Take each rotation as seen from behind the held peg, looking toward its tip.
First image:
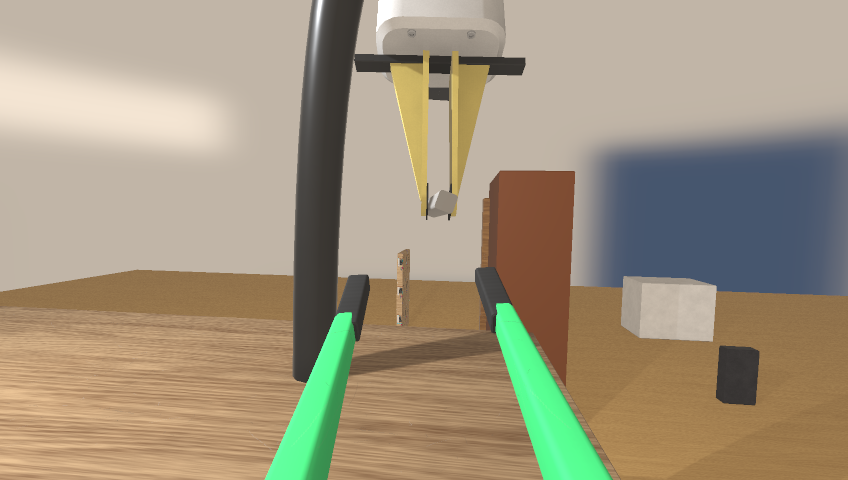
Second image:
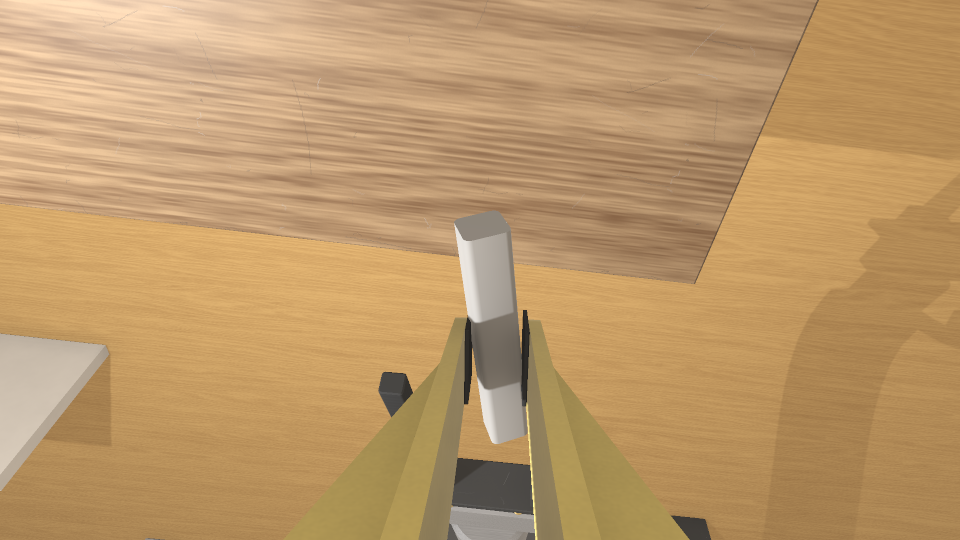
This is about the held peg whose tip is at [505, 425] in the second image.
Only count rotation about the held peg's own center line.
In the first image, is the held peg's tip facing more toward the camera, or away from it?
toward
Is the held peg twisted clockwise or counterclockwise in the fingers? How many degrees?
19.1 degrees counterclockwise
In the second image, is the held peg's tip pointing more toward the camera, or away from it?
away
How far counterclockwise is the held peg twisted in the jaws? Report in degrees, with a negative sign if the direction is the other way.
19.1
